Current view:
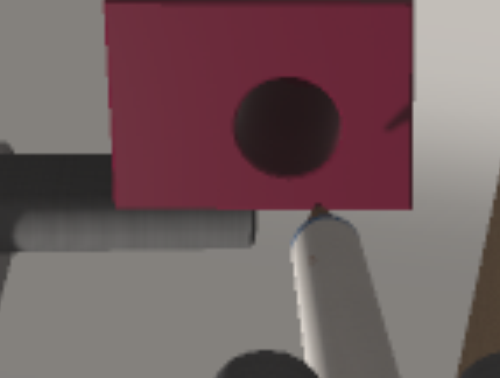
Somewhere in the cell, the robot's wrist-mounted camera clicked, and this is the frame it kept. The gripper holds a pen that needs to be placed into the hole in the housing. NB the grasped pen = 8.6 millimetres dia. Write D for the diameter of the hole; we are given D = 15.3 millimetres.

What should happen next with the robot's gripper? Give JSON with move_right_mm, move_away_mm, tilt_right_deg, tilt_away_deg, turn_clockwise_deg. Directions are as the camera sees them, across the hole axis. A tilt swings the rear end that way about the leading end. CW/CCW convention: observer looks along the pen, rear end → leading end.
{"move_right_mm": -5.8, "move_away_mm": -6.3, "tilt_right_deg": -5, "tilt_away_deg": 9, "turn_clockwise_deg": 0}
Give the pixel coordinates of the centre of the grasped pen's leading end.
x=317, y=206
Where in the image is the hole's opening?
x=288, y=127
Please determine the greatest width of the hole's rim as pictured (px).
106
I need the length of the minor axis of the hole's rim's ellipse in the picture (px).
98
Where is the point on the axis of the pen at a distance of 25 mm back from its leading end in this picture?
x=330, y=267
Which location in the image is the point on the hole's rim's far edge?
x=280, y=175
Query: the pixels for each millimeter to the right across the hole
7.0
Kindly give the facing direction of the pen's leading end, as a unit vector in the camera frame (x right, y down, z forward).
[-0.13, -0.13, 0.98]
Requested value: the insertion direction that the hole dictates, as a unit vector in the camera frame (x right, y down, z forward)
[-0.01, -0.28, 0.96]
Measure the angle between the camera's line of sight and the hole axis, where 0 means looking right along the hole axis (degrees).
22.3
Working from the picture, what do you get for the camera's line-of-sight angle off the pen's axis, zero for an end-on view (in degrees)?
17.1
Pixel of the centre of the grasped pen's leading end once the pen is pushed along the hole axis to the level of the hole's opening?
x=321, y=173
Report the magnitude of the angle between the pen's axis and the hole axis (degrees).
10.8
